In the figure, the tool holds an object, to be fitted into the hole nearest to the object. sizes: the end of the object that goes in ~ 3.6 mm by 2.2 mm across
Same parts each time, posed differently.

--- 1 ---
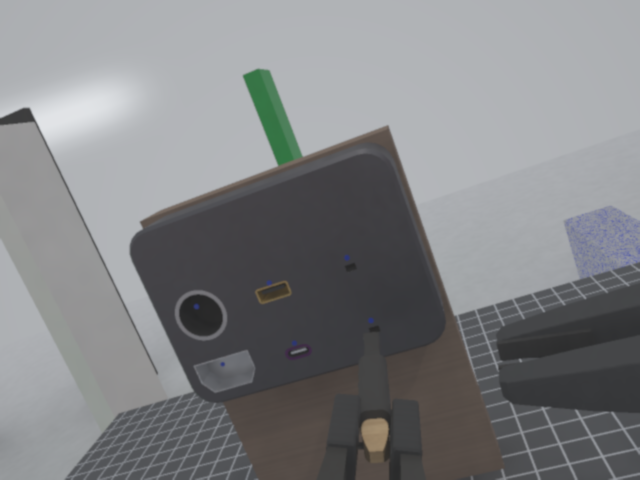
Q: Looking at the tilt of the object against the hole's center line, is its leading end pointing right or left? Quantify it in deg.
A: left, 3.0°
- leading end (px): (371, 334)
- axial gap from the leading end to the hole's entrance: 10.1 mm

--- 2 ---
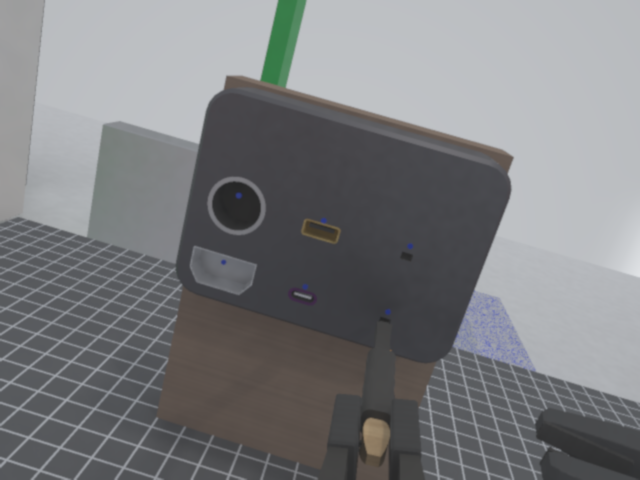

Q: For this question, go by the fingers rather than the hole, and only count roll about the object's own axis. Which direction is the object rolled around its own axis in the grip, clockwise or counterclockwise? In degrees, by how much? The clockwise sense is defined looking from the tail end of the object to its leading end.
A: clockwise, 7.8°

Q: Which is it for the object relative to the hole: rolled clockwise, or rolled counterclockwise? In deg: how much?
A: counterclockwise, 6.2°

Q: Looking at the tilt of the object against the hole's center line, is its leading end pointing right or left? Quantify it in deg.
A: right, 0.9°
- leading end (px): (383, 324)
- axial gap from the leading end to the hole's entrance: 4.7 mm
